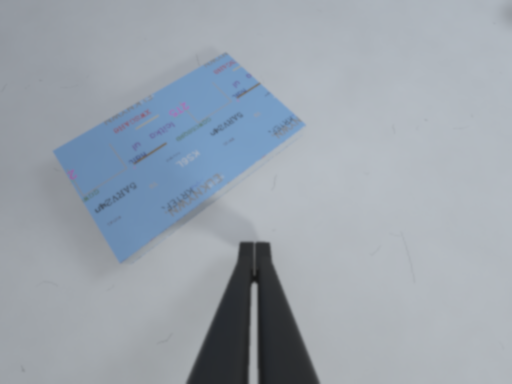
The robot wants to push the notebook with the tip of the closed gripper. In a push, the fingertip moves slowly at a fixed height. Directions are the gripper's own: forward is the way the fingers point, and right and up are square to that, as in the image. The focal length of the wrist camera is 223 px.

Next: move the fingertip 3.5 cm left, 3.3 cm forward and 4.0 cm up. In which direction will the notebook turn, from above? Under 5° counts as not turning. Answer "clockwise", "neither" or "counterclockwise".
neither

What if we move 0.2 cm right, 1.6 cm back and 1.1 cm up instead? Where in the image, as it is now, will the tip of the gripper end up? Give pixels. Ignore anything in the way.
(259, 247)
